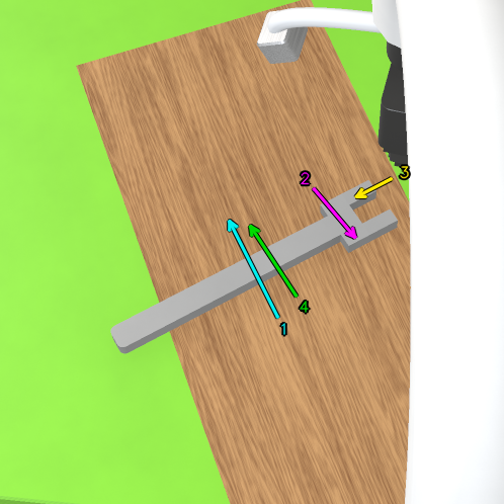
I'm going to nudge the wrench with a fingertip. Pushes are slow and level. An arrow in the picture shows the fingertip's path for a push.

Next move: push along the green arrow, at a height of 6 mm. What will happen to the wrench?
It slides, and turns counterclockwise by about 25° (seen from above).
